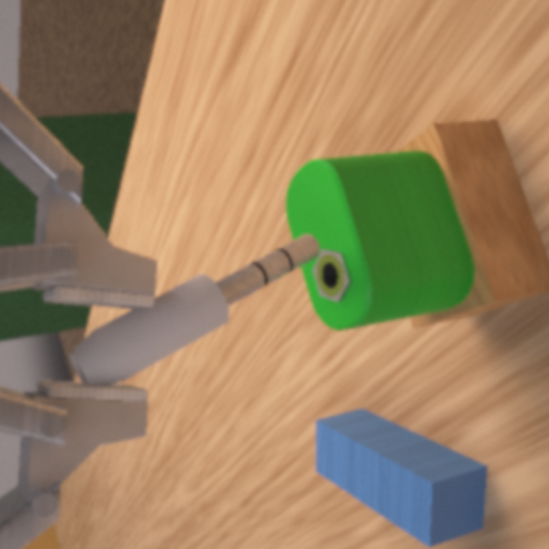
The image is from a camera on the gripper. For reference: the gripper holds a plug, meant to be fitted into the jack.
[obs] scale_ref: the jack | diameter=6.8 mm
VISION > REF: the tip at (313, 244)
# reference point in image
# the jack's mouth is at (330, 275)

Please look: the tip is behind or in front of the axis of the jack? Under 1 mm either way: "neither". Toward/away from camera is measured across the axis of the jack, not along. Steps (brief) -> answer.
Tip at (313, 244), jack at (330, 275)
Gap along the axis ≈ 8.4 mm
Pushed straight in, it lands at (342, 240)
Its miss has a component of 16.6 px toward the viewer
Scale that way ≈ 2.63 px/mm
Offset = 16.6 / 2.63 = 6.3 mm
=> in front

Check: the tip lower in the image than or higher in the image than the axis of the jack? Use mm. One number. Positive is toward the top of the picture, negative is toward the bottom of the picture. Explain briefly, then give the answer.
Tip at (313, 244), jack at (330, 275)
Gap along the axis ≈ 8.4 mm
Pushed straight in, it lands at (342, 240)
Its miss has a component of 32.7 px toward the top of the picture
Scale that way ≈ 4.03 px/mm
Offset = 32.7 / 4.03 = 8.1 mm
=> 8.1

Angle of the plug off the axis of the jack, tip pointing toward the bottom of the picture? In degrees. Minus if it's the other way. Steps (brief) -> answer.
Tip at (313, 244)
50 mm back along its center line: (136, 340)
If it were straight, that would be at (115, 272)
The difference has a component of 70.2 px toward the bottom of the picture
At about 4.68 px/mm, that's 70.2 / 4.68 = 15.0 mm
Its tail end leans asin(15.0 / 50) = 17° that way, so its tip points toward the top of the picture
=> -17
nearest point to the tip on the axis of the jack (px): (302, 280)
